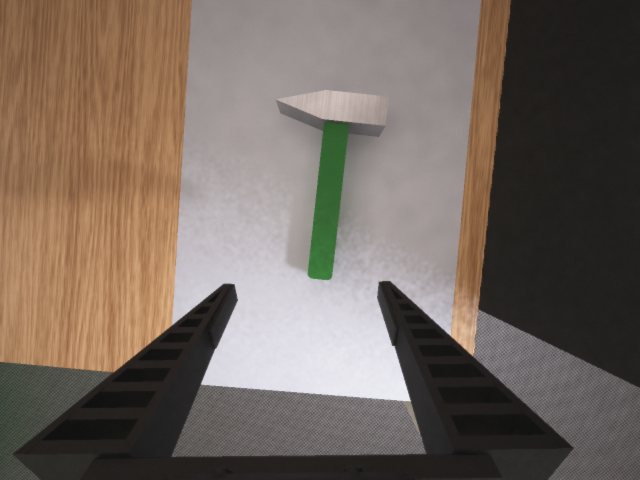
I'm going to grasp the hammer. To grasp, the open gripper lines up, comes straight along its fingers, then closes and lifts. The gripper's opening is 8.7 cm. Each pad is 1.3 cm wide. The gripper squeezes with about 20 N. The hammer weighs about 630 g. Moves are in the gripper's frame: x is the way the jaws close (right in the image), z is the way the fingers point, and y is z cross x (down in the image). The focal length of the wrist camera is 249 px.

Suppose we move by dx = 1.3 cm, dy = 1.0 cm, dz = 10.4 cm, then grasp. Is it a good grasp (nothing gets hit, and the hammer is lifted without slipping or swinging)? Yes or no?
No

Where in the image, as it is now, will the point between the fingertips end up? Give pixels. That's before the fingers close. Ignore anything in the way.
[325, 233]
